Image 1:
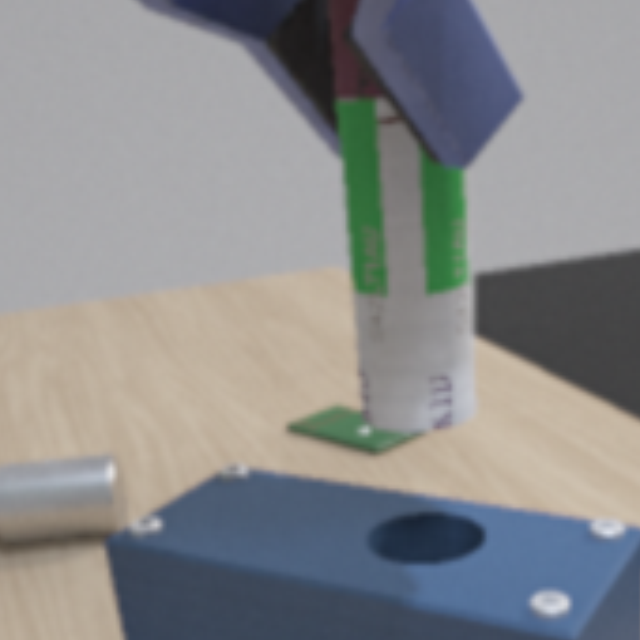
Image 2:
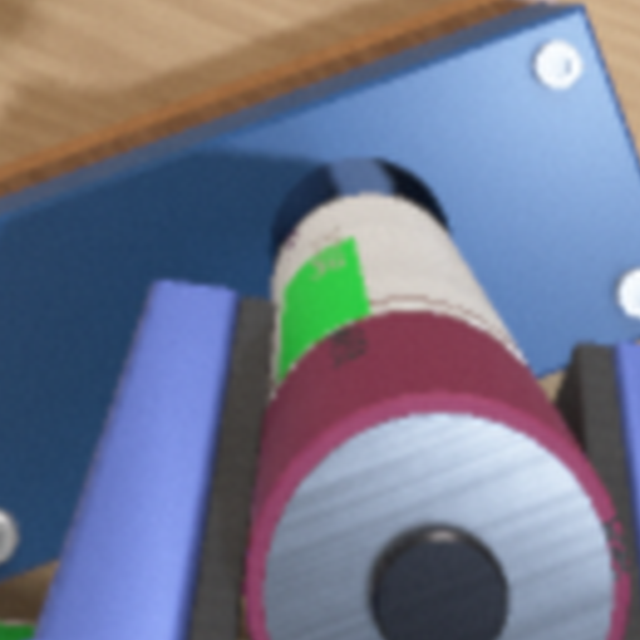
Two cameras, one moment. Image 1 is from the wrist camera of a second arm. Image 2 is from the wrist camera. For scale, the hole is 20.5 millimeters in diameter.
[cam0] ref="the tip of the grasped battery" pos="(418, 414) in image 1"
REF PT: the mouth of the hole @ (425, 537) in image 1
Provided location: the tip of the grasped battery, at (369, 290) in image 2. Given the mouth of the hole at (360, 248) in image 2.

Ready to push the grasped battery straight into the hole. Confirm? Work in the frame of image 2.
Yes. It's lined up and straight, so guide it straight in.
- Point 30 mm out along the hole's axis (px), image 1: (416, 365)
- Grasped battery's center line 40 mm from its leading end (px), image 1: (404, 151)
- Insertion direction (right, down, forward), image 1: [0.07, 0.90, 0.43]
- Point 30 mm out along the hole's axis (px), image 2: (377, 312)
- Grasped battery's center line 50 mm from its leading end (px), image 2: (412, 477)
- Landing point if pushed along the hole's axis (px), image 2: (358, 247)
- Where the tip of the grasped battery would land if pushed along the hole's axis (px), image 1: (425, 536)
